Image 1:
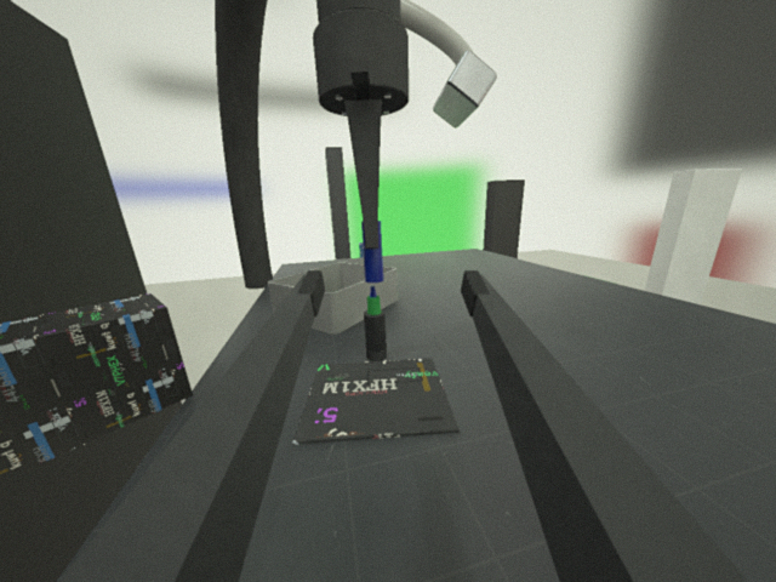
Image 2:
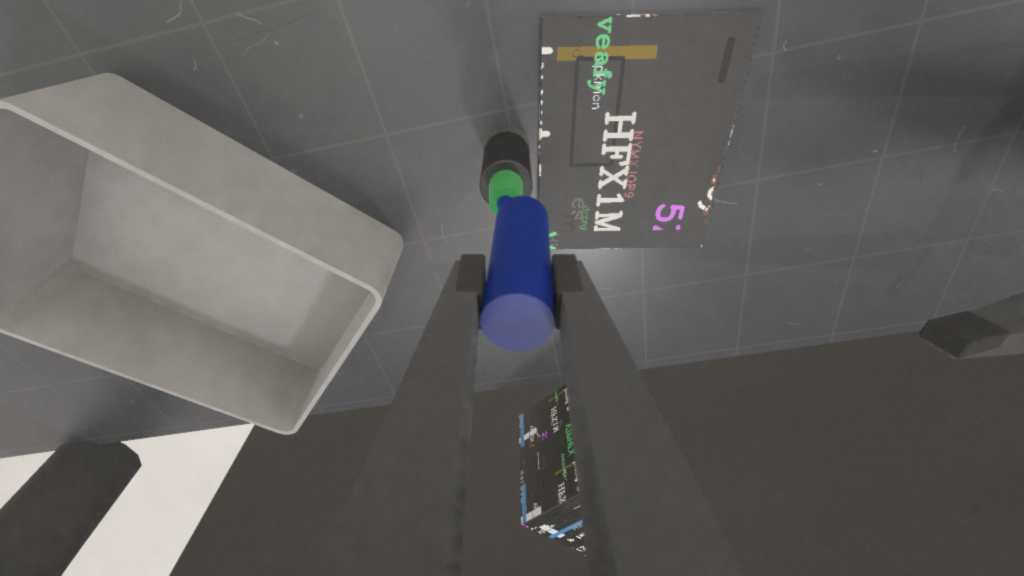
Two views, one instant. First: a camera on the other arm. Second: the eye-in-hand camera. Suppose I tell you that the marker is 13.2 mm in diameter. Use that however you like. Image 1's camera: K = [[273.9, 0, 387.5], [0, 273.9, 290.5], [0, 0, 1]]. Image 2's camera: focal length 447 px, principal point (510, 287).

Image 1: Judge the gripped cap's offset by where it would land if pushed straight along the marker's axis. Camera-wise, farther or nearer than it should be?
Nearer
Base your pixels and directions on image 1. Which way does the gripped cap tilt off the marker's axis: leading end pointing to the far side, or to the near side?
near side
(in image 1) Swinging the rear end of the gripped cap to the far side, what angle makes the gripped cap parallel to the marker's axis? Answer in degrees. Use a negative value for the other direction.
-3
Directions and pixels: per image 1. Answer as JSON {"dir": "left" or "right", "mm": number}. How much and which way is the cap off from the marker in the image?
{"dir": "right", "mm": 1.8}
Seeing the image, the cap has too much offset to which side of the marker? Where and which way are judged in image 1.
The right
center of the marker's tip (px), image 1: (372, 286)
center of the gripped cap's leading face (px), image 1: (374, 281)
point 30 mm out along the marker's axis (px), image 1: (370, 253)
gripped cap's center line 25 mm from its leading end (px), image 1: (372, 253)
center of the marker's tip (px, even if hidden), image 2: (505, 216)
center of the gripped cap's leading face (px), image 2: (522, 219)
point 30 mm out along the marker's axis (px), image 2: (504, 264)
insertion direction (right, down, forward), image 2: [0.00, -0.58, 0.82]
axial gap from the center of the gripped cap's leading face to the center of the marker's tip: 6.0 mm
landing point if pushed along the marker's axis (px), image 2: (521, 211)
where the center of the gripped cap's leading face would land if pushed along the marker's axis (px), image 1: (374, 287)
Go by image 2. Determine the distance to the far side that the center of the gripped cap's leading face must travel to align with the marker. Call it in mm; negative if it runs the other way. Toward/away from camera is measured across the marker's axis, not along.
1.9
